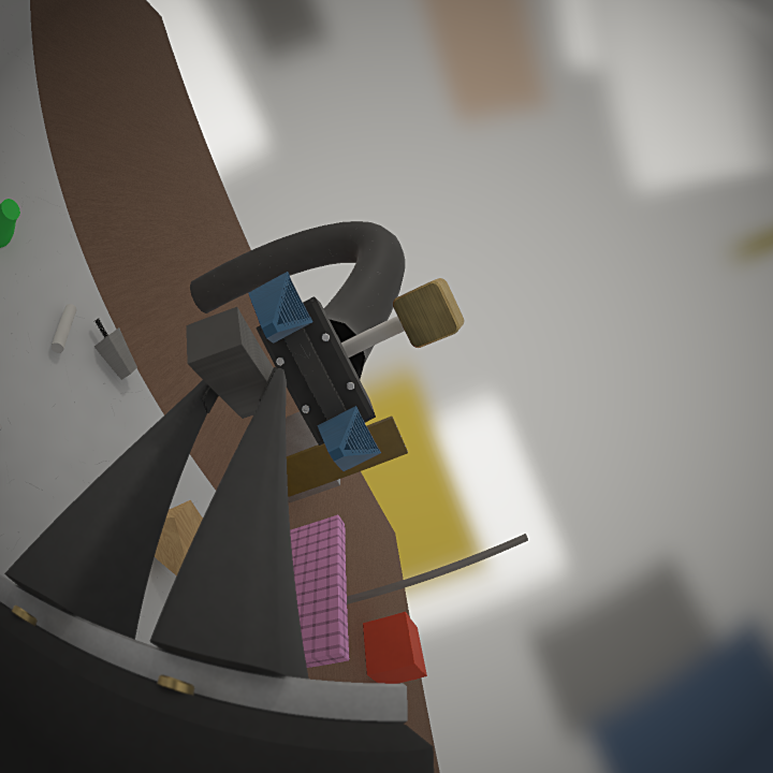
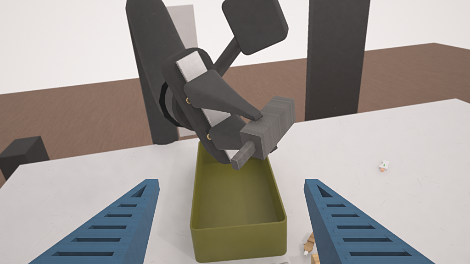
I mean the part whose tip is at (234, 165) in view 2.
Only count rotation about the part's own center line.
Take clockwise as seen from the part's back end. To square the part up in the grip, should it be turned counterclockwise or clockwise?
clockwise
